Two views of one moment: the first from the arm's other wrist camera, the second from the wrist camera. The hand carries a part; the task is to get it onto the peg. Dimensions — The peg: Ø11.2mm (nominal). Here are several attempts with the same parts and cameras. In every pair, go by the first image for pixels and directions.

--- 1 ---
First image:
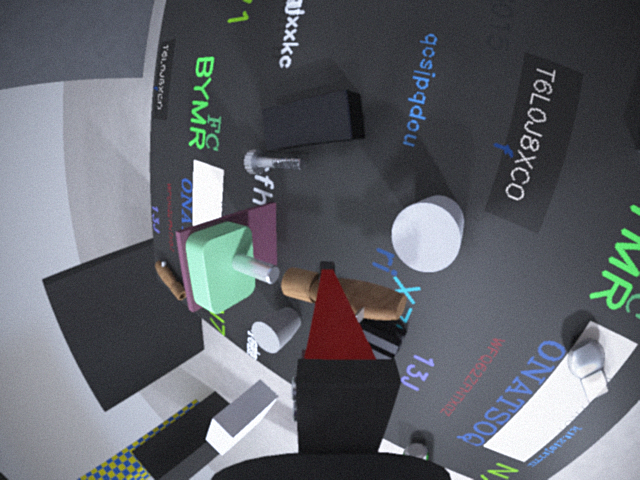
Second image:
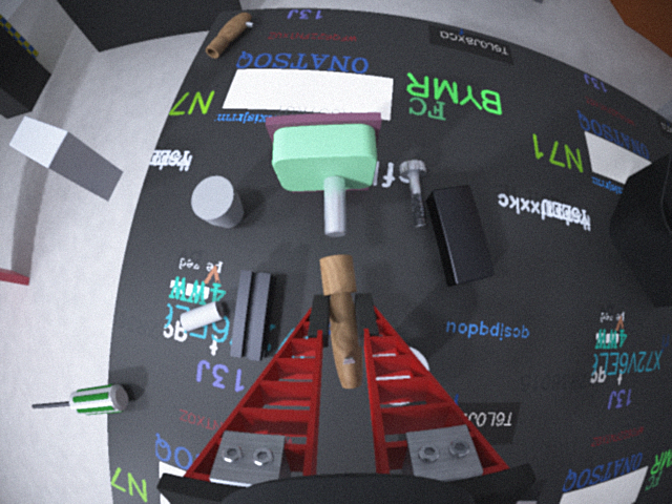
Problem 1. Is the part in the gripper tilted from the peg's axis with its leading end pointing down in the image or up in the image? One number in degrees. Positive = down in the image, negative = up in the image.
5
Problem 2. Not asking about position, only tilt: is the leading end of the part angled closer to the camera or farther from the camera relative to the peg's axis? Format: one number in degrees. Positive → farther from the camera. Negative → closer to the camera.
3
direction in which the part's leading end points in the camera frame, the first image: [-0.84, -0.12, 0.53]
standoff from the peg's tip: 12.1 mm

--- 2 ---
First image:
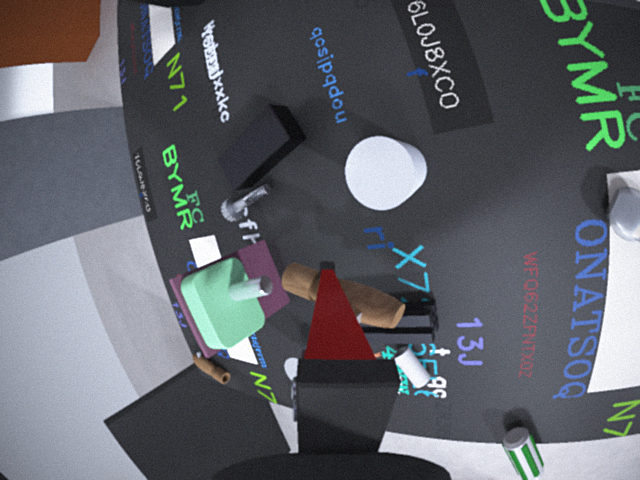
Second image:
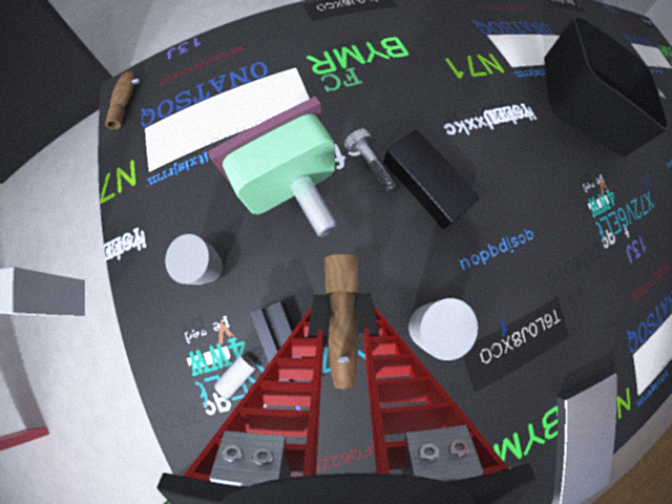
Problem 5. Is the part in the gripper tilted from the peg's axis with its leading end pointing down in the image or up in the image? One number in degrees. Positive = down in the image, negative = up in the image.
-28
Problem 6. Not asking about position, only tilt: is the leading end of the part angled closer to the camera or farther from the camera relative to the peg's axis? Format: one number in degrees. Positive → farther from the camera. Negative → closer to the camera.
-3
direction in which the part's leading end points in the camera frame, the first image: [-0.81, -0.23, 0.53]
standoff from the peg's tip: 13.2 mm

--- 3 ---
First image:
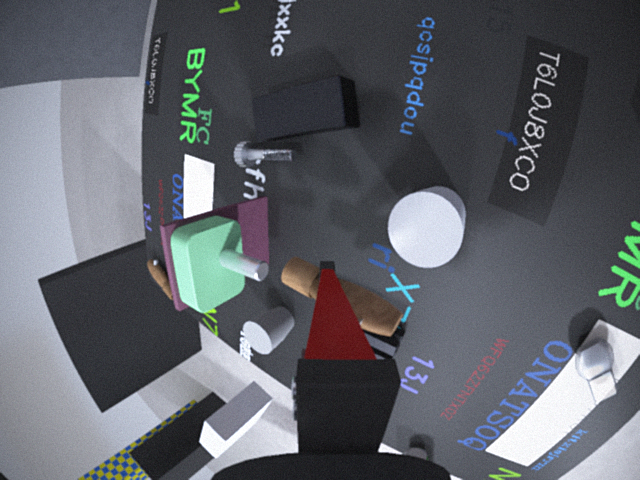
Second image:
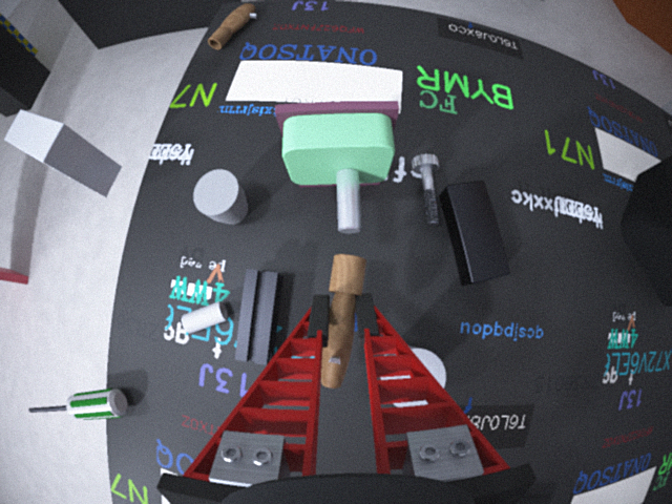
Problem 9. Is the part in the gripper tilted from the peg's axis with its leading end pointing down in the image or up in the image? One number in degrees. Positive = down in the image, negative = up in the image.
-9
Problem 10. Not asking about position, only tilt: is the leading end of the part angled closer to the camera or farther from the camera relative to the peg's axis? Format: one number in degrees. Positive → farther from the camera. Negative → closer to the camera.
-5
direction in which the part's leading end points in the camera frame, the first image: [-0.82, -0.38, 0.43]
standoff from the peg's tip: 11.3 mm
